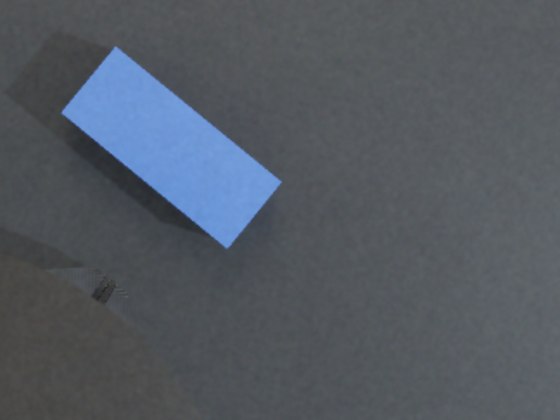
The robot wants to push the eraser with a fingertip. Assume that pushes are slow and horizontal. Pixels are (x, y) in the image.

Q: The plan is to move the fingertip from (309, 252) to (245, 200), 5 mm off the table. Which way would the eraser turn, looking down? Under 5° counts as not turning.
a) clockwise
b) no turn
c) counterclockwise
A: b

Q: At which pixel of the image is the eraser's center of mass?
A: (172, 147)

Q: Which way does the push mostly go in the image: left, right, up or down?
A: left
